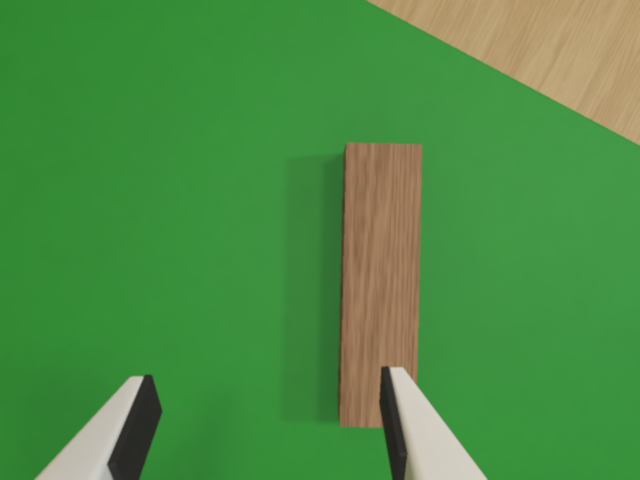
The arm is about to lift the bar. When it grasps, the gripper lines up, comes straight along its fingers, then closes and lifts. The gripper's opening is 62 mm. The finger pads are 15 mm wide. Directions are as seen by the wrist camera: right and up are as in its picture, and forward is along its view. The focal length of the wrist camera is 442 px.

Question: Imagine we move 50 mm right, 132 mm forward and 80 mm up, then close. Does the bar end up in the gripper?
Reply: Yes

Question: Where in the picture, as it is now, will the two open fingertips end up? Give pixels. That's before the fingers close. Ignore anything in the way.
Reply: [328, 175] and [435, 172]

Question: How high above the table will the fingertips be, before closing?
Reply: 24 mm
